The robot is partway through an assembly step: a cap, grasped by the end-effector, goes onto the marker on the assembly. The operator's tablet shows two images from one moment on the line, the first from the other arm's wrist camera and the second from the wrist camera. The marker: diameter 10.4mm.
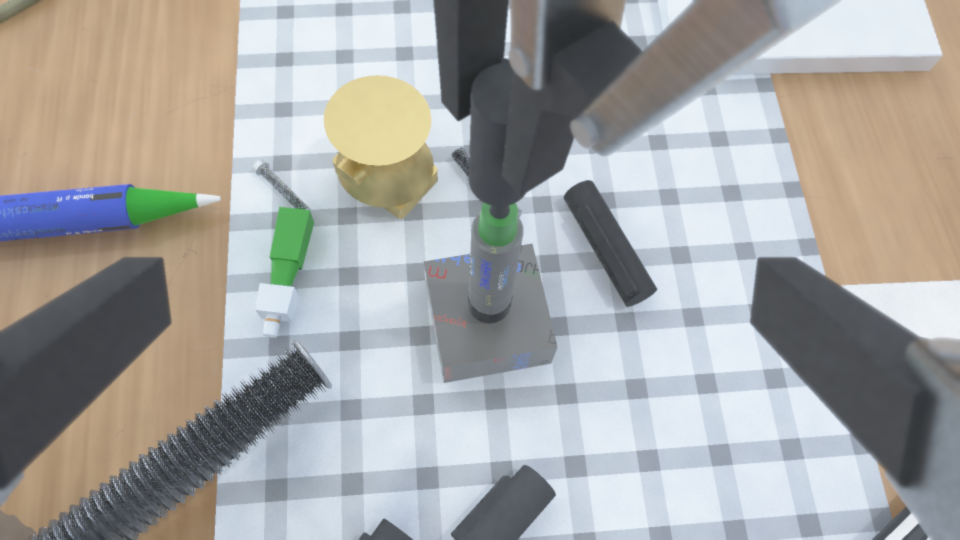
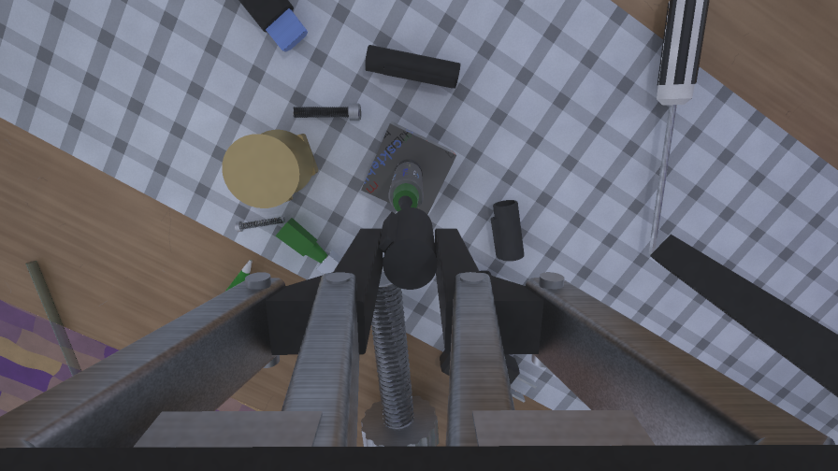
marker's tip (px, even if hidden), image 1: [501, 196]
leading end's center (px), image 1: [499, 179]
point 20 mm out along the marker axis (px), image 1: [506, 153]
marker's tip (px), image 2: [404, 207]
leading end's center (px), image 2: [411, 227]
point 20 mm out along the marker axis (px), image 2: [403, 222]
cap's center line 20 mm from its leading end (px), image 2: [410, 248]
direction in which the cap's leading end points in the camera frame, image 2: [-0.01, -0.30, 0.95]
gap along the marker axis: 15.0 mm
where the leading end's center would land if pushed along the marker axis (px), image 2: [411, 215]
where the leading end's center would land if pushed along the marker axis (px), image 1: [496, 210]
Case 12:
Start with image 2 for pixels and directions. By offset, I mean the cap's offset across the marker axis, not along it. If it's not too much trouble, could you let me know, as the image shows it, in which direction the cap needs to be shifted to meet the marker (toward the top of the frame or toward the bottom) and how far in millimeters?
Toward the top of the frame, 3.3 mm
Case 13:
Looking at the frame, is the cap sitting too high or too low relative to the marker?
Too low
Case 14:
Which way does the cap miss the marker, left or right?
right
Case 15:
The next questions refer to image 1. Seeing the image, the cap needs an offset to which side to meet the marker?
The right
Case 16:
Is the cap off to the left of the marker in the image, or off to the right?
It's off to the left.
